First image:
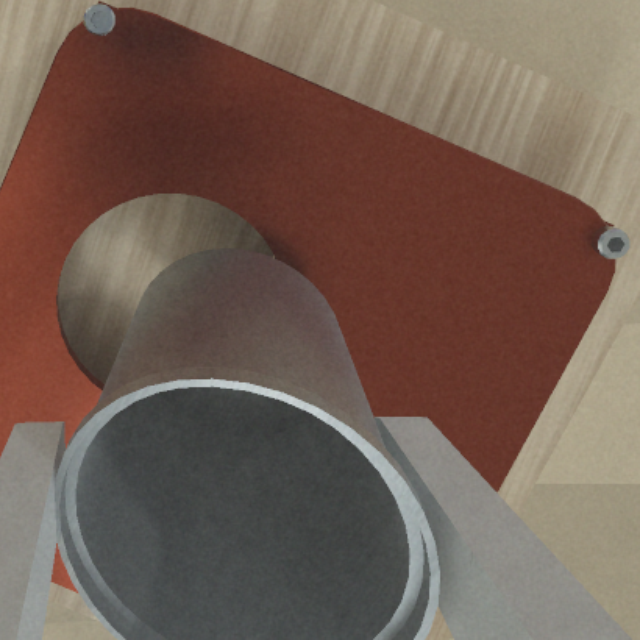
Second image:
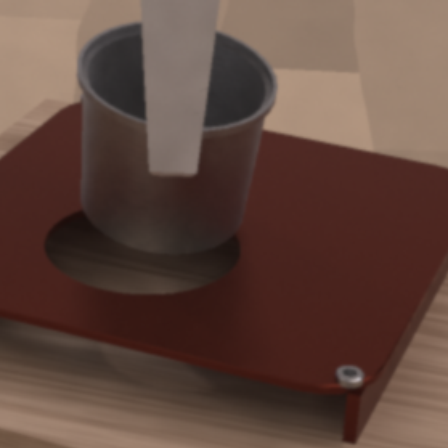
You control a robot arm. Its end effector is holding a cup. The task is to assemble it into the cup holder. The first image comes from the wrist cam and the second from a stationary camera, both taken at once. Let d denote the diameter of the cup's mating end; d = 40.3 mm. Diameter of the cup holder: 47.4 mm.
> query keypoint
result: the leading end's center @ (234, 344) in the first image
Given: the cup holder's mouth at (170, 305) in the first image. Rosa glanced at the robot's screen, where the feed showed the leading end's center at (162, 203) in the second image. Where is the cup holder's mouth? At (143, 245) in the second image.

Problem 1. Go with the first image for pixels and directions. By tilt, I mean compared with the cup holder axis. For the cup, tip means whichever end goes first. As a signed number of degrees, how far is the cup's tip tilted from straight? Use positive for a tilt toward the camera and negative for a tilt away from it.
+2°
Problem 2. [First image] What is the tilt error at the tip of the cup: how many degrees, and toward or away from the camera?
2° toward the camera
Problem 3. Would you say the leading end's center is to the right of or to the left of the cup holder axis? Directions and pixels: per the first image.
right
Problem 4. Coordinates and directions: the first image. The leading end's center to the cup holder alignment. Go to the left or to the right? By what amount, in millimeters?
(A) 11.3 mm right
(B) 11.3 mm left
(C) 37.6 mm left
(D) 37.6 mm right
B
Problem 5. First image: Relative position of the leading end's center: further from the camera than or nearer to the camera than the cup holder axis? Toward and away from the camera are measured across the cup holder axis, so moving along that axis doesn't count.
further
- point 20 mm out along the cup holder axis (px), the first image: (174, 371)
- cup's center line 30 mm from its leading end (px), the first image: (232, 495)
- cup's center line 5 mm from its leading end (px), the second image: (164, 186)
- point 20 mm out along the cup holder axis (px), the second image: (144, 169)
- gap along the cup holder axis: 5.3 mm
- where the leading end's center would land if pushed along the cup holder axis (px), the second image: (162, 222)
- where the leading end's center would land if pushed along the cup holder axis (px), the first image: (230, 328)
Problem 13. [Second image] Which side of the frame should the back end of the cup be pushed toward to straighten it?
Left
